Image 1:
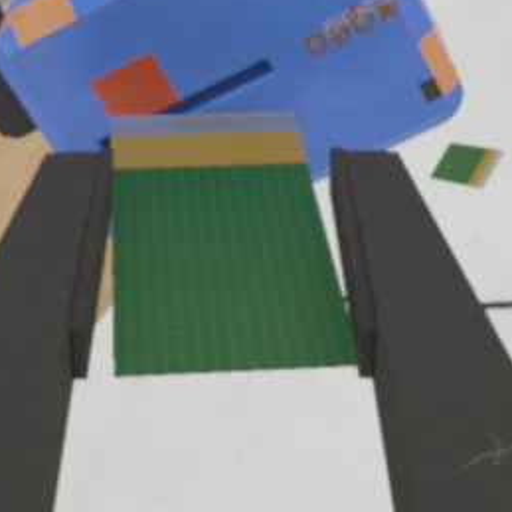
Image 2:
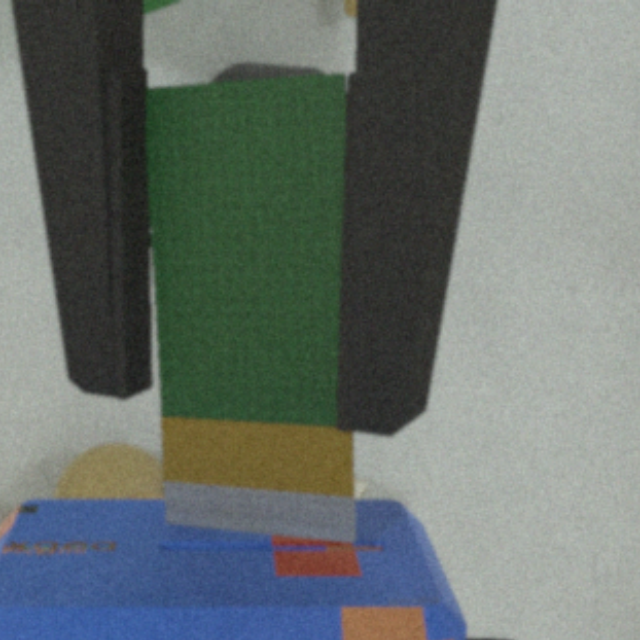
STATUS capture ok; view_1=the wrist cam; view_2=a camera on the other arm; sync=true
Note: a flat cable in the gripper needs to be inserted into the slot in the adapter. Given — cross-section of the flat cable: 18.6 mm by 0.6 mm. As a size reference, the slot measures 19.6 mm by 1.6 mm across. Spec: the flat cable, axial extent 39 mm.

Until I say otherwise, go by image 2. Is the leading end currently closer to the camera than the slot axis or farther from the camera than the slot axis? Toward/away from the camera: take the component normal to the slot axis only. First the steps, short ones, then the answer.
Image 2: leading end at (257, 531), slot at (272, 546)
Image 1: leading end at (202, 116), slot at (184, 108)
Let g be the gap along the axis, d the offset away from image 2's camera, and s the offset to the right in image 2
s ≈ -1.4 mm
In image 2 it looks 1.2 mm out along the axis: 0.94 g + 0.35 d = 1.2
In image 1 it looks 0.8 mm out along the axis: 0.45 g + 0.79 d + 0.43 s = 0.8
Solving: g = 0.8 mm, d = 1.3 mm
=> Farther
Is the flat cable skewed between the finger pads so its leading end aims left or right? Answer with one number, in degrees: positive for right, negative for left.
5
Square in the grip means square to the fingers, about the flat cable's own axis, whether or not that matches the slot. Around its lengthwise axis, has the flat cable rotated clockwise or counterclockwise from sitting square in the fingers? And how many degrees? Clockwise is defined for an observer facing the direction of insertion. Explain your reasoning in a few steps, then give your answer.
Across its leading end, its midline runs from (169, 522) to (352, 541)
Square in the fingers, that would run from (168, 523) to (353, 541)
So it's rolled about 1° clockwise
=> 1 degree clockwise
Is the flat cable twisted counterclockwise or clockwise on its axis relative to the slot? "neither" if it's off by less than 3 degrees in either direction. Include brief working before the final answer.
Across its leading end, its midline runs from (169, 522) to (352, 541)
Matched to the slot, that would run from (155, 536) to (360, 527)
So it's rolled about 29° clockwise
=> Clockwise
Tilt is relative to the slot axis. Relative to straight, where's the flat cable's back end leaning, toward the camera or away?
It's leaning away from the camera.
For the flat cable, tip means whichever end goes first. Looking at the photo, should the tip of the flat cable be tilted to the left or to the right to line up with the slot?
To the left.
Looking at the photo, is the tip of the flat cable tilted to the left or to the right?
To the right.
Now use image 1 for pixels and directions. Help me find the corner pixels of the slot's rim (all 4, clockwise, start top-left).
(97, 142), (266, 60), (274, 73), (105, 154)
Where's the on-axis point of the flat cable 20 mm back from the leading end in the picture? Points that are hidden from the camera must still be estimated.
(218, 228)
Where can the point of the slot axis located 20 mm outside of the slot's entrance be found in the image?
(180, 209)
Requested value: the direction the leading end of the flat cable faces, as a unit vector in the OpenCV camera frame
[-0.08, -0.44, 0.90]
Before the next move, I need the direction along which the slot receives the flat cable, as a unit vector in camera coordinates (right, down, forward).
[0.00, -0.40, 0.92]
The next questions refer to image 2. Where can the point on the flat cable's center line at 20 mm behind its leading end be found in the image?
(249, 307)
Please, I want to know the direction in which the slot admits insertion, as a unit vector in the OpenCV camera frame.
[0.00, 0.95, 0.32]
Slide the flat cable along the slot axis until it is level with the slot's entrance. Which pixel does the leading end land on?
(257, 541)
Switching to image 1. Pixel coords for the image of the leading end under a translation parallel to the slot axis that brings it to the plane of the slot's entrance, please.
(202, 112)
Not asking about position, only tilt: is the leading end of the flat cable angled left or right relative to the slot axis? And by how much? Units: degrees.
4 degrees left
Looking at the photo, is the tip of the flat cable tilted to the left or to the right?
To the left.
